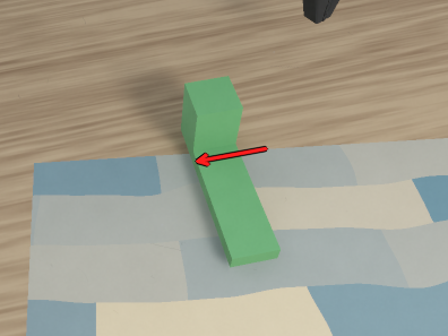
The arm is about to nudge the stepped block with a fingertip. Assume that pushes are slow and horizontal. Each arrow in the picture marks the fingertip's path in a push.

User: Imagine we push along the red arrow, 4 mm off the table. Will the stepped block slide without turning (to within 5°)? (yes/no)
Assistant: no
